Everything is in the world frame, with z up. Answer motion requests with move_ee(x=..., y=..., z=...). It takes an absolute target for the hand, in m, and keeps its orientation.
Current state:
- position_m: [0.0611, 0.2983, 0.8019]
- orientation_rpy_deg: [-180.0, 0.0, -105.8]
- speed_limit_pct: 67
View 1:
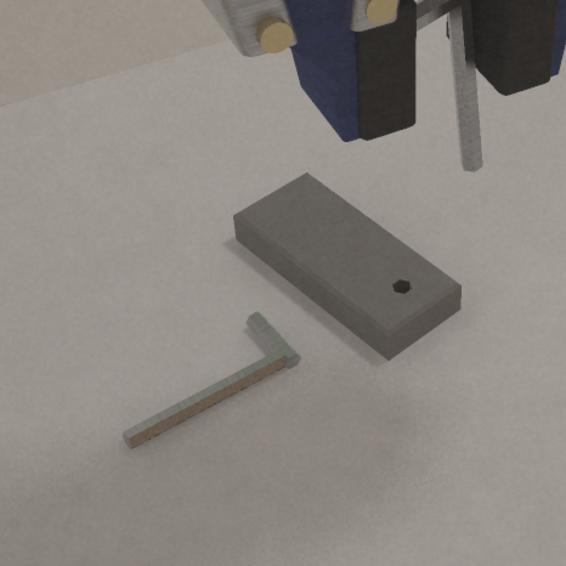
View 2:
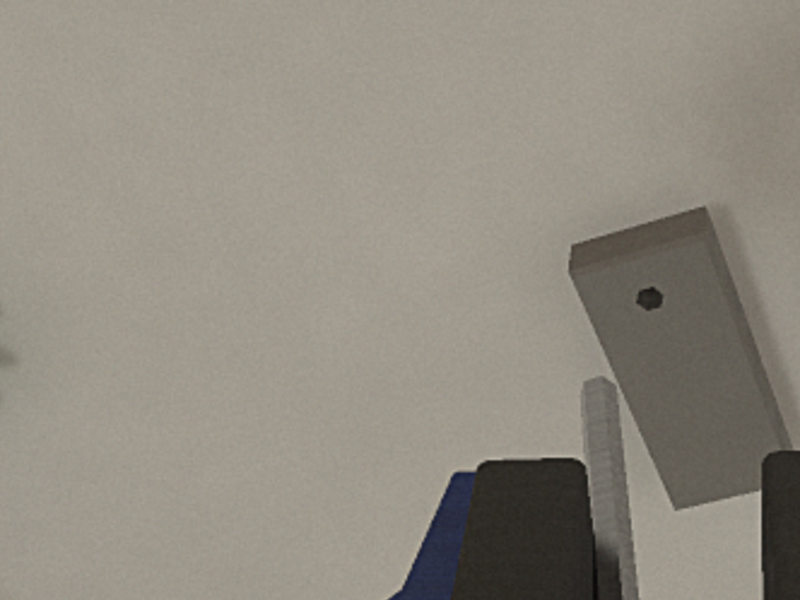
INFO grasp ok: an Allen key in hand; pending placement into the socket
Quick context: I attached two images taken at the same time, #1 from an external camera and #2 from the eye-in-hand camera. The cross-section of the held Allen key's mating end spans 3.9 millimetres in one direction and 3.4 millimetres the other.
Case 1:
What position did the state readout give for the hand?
[0.0611, 0.2983, 0.8019]
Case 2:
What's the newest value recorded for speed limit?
67%
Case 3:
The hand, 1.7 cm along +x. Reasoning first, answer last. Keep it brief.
Now at [0.0611, 0.2983, 0.8019]
Move by [0.0170, 0.0000, 0.0000]
x: 0.0611 + 0.0170 = 0.0781
y: 0.2983 + 0.0000 = 0.2983
z: 0.8019 + 0.0000 = 0.8019
So: move_ee(x=0.0781, y=0.2983, z=0.8019)
